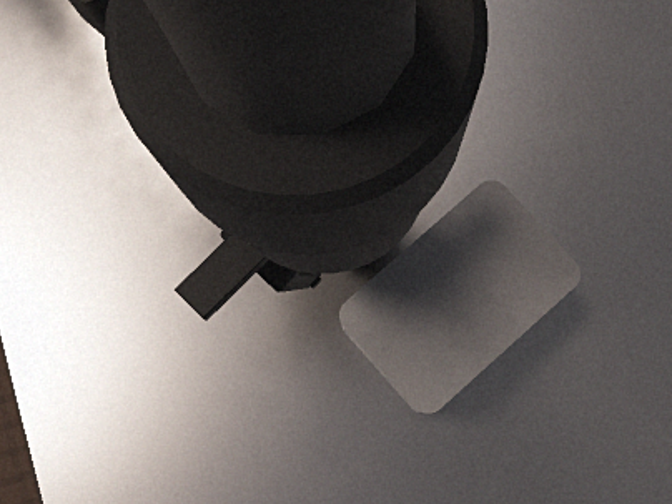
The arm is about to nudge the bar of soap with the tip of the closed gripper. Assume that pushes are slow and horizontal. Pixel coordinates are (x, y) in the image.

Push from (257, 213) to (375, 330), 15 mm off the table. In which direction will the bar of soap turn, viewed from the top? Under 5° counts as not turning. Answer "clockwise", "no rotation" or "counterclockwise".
counterclockwise
